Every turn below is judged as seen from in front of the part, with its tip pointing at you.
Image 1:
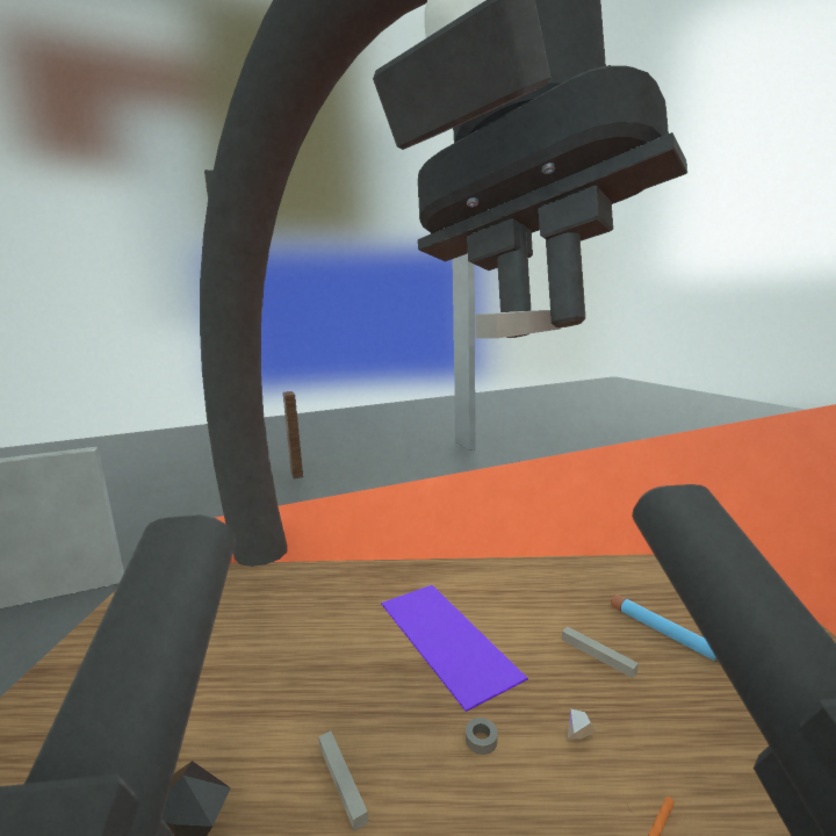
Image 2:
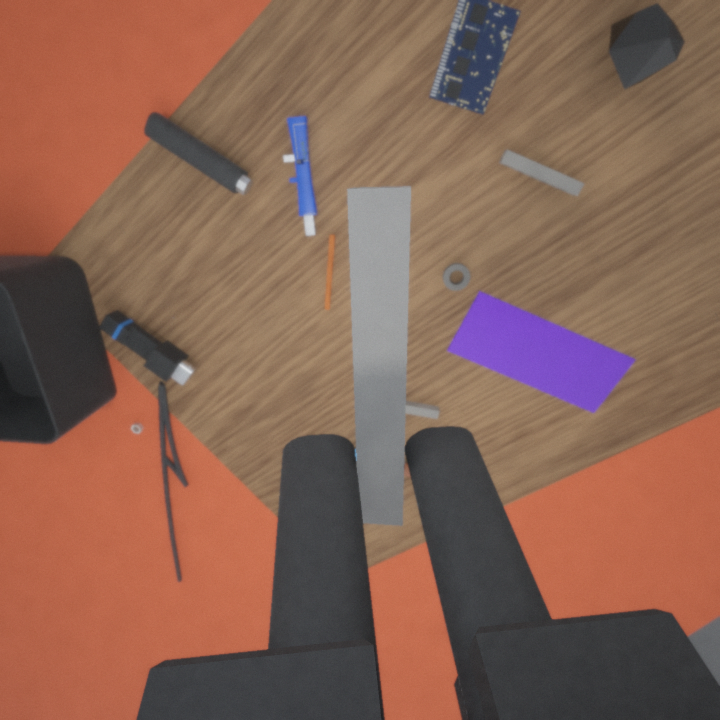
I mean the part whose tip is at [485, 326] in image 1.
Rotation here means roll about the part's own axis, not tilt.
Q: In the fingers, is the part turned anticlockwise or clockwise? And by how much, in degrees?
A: Clockwise, 12°
